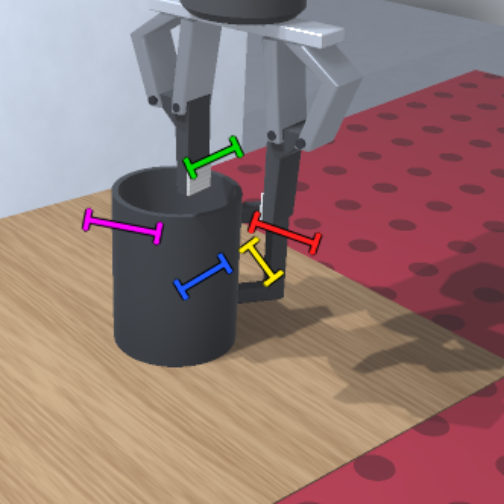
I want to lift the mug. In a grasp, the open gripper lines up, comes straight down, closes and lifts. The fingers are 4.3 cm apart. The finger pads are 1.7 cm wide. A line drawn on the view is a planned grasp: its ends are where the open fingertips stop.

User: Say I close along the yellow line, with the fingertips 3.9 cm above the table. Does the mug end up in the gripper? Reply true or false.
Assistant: true
